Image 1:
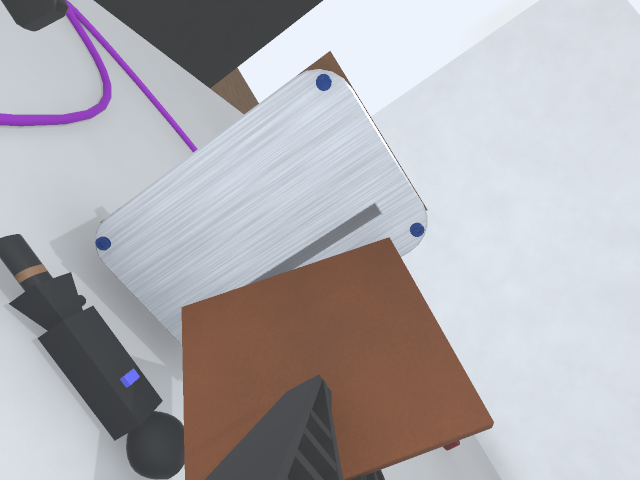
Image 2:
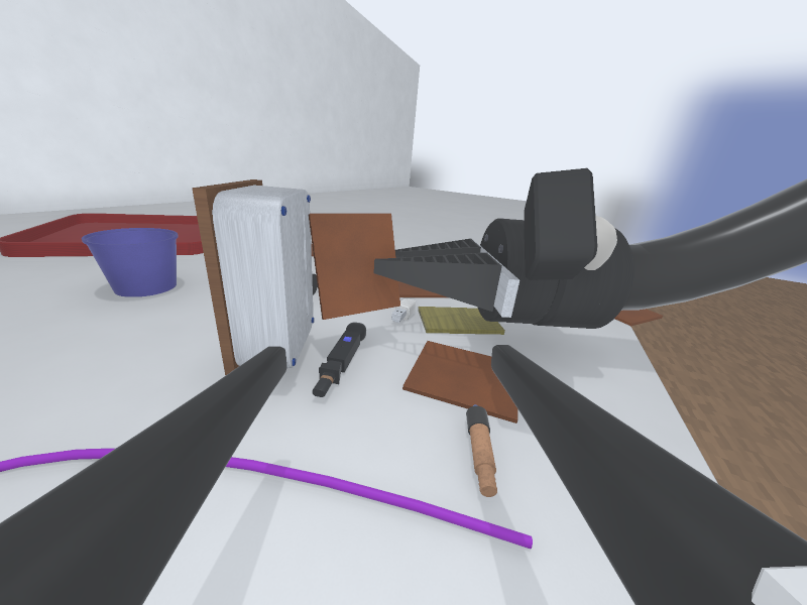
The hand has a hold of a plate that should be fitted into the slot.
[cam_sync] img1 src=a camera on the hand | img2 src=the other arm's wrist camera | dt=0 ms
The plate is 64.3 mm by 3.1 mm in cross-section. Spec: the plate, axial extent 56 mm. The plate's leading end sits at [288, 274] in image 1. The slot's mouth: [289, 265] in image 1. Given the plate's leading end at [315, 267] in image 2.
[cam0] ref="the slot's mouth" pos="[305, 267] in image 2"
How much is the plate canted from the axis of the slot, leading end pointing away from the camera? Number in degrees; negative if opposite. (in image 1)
-20
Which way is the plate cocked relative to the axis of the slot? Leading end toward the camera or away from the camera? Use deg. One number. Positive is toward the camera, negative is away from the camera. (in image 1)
20
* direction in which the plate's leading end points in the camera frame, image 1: [-0.27, -0.67, 0.69]
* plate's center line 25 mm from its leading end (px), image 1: [308, 346]
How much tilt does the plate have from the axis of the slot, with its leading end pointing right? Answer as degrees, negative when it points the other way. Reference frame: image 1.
-20
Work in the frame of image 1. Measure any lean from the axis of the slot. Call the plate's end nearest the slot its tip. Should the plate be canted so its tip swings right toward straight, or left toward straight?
Right
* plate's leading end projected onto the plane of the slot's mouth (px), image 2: [305, 267]
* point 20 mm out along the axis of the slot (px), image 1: [282, 296]
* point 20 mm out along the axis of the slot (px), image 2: [338, 269]
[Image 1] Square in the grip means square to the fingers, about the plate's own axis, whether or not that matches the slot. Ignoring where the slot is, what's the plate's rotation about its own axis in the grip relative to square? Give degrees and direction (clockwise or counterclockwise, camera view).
18° clockwise
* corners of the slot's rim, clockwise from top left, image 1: [205, 312], [374, 203], [381, 213], [212, 320]
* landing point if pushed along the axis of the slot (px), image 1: [290, 265]
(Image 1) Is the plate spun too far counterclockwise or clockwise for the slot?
Clockwise
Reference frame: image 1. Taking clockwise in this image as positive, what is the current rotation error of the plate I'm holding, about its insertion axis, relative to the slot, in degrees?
+20°
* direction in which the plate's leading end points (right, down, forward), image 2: [-0.85, 0.15, -0.51]
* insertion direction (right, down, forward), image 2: [-0.99, -0.06, -0.09]
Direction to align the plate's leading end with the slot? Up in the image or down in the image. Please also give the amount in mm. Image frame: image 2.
0.2 mm down
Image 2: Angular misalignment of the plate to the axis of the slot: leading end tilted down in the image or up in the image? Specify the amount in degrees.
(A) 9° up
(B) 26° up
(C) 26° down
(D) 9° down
D
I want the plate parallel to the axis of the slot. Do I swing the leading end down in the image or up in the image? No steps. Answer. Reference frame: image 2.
up
